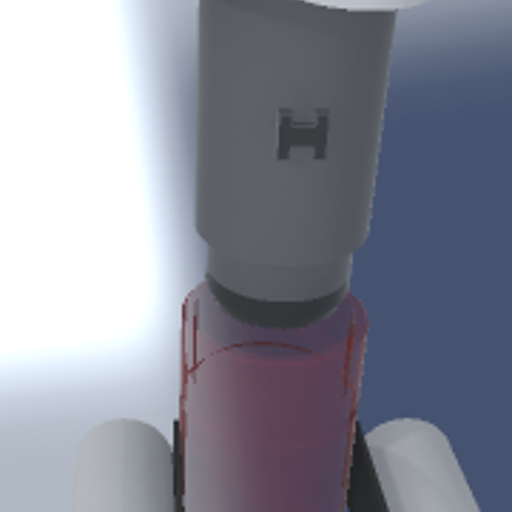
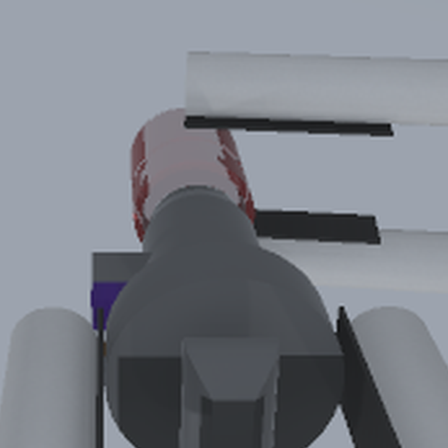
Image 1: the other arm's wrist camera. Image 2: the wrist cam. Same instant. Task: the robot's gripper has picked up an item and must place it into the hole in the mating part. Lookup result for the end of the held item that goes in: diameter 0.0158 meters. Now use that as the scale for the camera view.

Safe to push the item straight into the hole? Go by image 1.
Yes. It's lined up and straight, so guide it straight in.

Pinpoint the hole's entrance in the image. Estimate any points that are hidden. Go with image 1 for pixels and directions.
(274, 310)

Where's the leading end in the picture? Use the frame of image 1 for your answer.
(275, 295)

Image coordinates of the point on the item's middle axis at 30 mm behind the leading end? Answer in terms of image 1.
(295, 32)

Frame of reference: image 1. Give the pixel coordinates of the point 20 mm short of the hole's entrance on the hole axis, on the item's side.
(286, 146)

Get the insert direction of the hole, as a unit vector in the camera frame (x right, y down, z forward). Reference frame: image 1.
[0.00, 0.84, 0.54]

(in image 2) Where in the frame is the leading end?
(195, 222)

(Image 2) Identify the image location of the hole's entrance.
(194, 217)

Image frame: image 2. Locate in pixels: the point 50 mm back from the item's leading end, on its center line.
(225, 391)

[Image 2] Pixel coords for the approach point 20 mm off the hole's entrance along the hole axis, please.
(204, 272)

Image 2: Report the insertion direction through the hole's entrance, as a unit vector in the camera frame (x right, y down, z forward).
[0.01, -0.41, 0.91]

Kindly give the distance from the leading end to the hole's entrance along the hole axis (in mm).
2.0 mm

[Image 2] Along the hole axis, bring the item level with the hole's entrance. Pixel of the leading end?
(194, 217)

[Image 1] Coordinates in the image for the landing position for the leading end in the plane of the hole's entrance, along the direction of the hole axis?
(274, 310)
